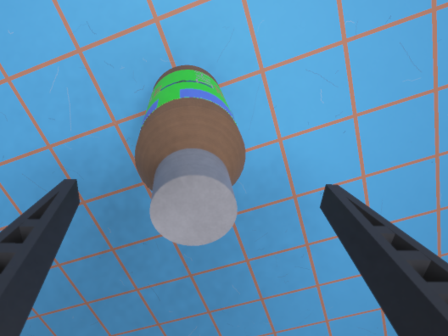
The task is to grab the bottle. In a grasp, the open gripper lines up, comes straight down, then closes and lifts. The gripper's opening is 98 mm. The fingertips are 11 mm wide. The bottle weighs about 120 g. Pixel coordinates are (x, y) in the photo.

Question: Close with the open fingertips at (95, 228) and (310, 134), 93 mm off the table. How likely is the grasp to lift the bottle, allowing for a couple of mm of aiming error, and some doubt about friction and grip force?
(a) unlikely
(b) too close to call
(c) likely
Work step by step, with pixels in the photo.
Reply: Way in: clear.
The fingers overlap it by 26 mm from their tips.
Width at the pads: 35 mm
Once gripped, the pads press on it about 30° from head-on.
Weight: about 120 g
Center of mass: (188, 129), 7 mm horizontally from the middle of where it's gripped
The pads can hold that.
Answer: c
